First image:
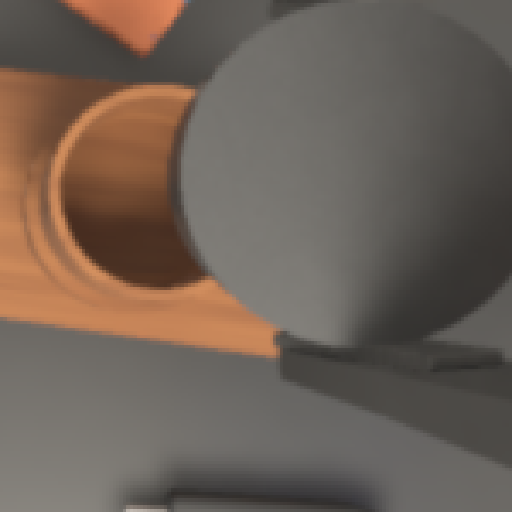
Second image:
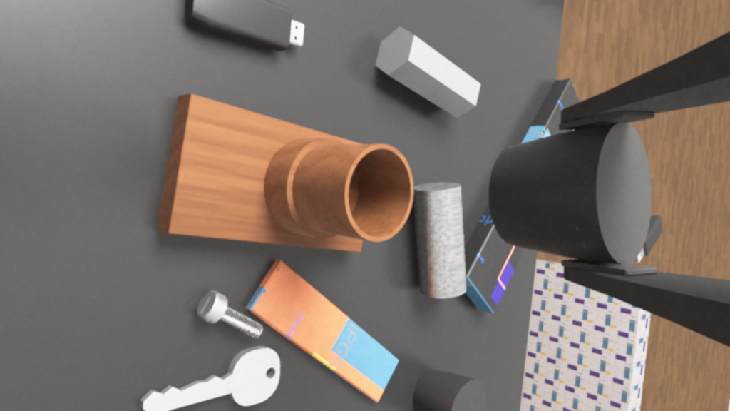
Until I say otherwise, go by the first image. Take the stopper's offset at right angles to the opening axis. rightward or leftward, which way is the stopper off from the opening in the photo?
rightward

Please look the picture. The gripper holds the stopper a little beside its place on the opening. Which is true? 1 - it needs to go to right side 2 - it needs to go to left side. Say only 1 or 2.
2

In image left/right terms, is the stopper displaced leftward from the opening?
No

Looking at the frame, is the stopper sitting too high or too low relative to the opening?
Too low

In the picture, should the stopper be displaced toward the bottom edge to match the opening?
No

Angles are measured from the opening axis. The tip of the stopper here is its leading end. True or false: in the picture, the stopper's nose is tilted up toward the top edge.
True

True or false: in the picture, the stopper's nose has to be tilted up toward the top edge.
False

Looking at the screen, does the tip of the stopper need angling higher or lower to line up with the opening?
Lower
